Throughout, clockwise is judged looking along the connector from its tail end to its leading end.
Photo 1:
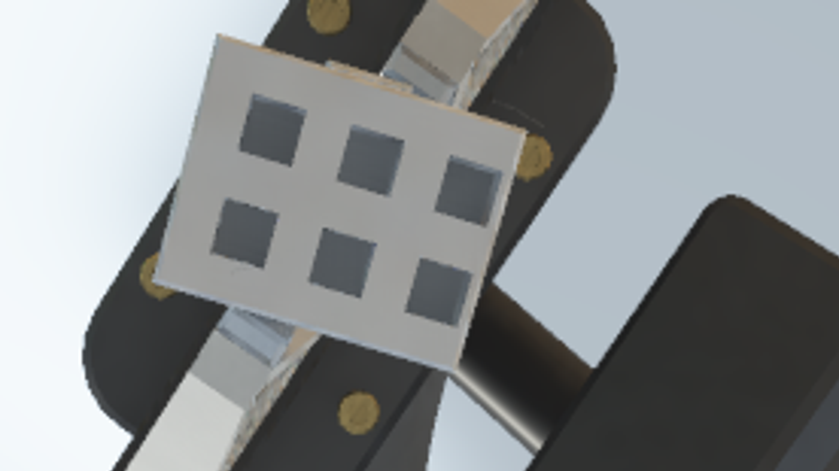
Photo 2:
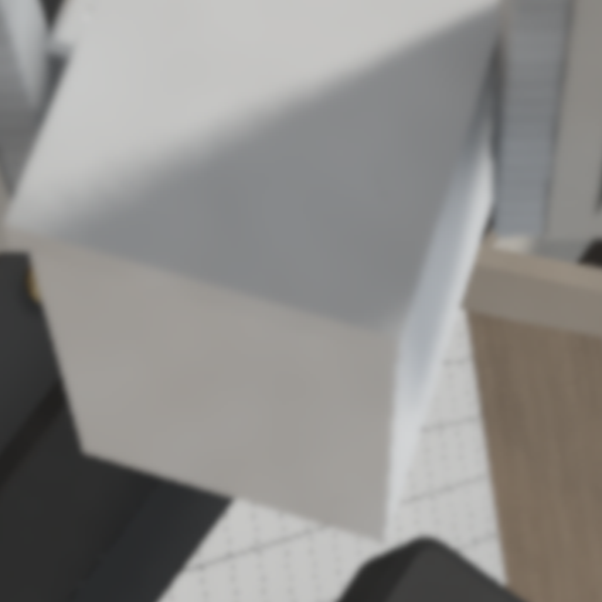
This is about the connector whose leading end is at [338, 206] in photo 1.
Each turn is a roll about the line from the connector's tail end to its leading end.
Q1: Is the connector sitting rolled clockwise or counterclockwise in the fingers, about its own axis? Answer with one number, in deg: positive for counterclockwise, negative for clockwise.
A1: -18
